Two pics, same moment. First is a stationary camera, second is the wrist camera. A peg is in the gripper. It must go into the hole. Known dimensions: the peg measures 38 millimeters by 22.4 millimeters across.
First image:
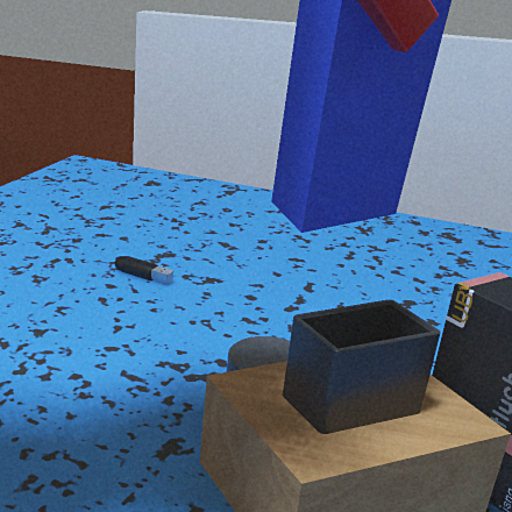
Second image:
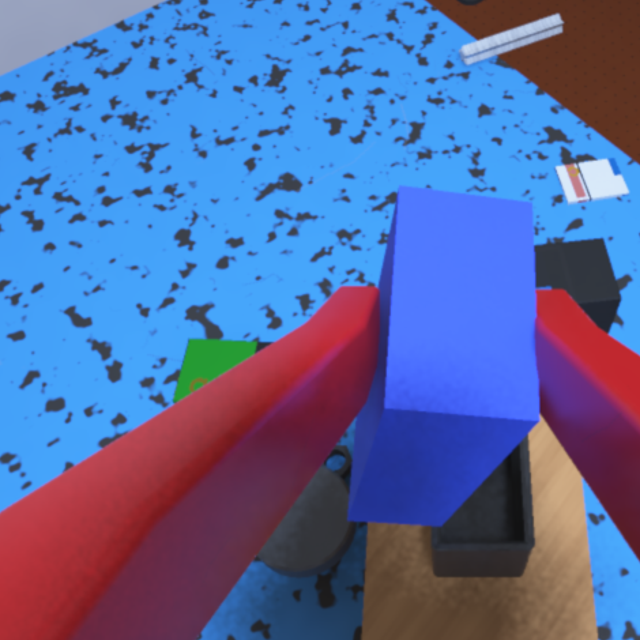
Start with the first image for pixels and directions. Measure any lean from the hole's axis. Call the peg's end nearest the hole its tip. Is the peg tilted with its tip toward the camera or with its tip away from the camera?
It's tilted 11° with its tip away from the camera.

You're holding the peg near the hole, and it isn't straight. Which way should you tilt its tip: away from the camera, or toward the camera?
toward

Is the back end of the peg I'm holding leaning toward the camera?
Yes.

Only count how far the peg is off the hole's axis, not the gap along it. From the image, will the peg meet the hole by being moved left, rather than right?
No

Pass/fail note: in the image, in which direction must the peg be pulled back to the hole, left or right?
Right

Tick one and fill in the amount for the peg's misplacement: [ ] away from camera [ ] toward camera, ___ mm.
Away from camera, 13.8 mm

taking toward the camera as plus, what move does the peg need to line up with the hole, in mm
+13.8 mm

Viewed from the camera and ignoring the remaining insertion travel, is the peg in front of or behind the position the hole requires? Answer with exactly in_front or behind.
behind

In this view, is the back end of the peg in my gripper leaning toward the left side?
No

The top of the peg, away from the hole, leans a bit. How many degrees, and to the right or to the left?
2° to the right

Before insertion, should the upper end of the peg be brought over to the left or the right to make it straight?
left
